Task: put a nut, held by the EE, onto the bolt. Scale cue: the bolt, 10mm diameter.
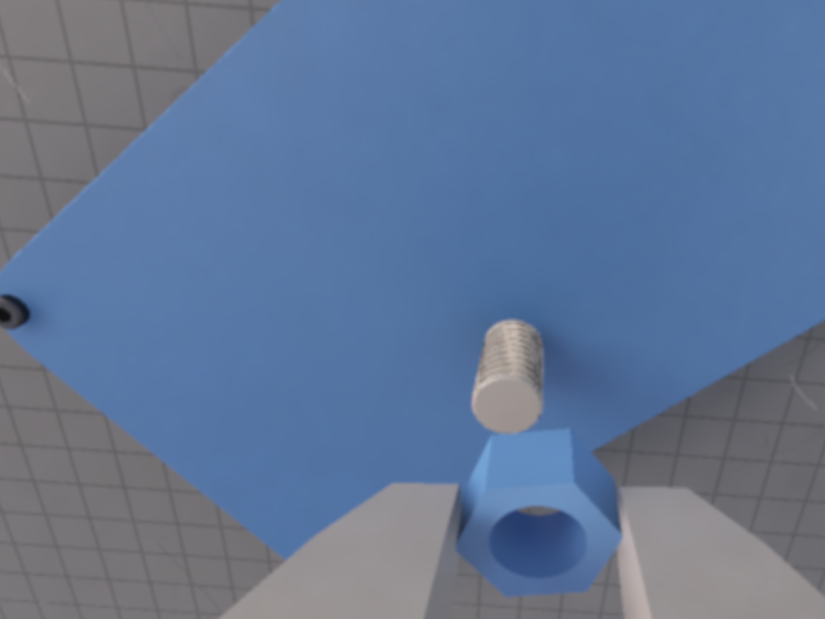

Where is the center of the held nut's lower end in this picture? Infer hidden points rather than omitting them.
(538, 482)

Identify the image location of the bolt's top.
(507, 406)

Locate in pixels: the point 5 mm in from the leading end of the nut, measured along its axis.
(538, 516)

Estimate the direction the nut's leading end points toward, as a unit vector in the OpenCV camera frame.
[0.02, -0.36, 0.93]

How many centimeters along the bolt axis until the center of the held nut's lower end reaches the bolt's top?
0.9 cm

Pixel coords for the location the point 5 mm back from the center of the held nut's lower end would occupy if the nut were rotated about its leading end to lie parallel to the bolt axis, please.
(538, 516)

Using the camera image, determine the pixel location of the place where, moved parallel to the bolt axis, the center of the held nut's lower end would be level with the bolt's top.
(539, 431)

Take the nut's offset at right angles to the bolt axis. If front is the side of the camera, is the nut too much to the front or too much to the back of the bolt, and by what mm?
Too much to the back, 4 mm.

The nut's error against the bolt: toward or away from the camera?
Away

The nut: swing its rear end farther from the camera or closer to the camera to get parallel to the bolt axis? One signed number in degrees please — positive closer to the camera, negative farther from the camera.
0
